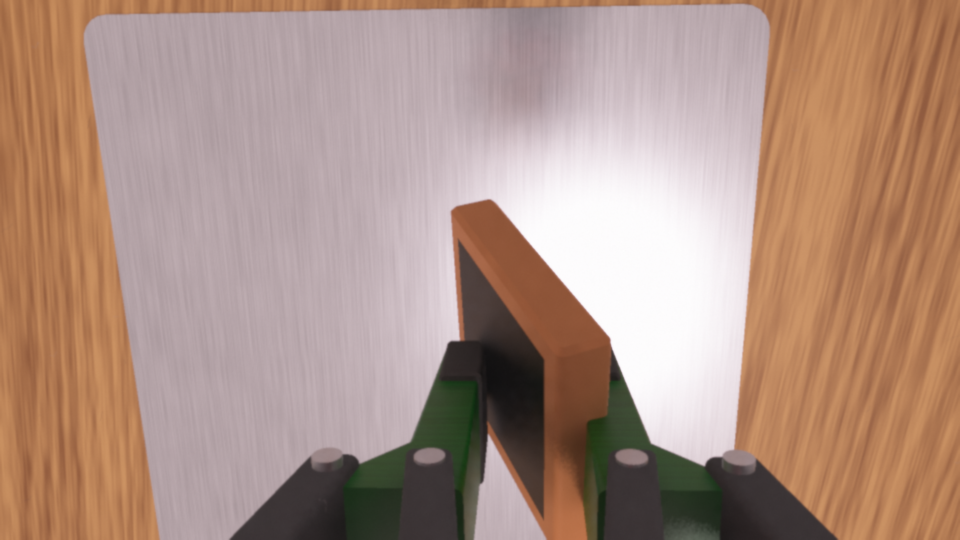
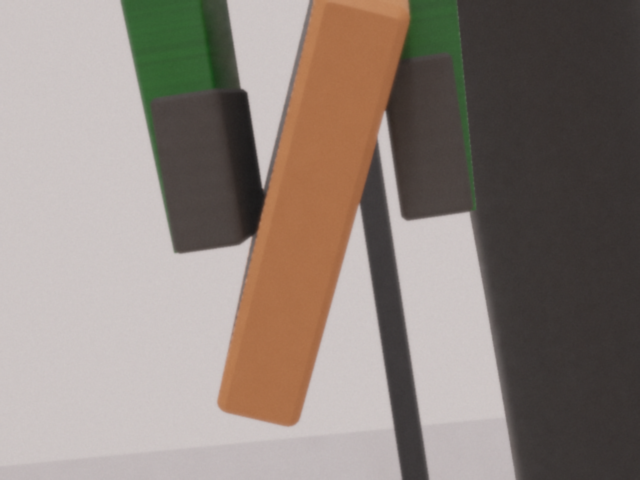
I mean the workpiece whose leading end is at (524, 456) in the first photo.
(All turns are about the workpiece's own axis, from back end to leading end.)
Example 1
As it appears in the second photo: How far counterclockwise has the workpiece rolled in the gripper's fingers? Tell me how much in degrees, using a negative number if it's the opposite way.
-24
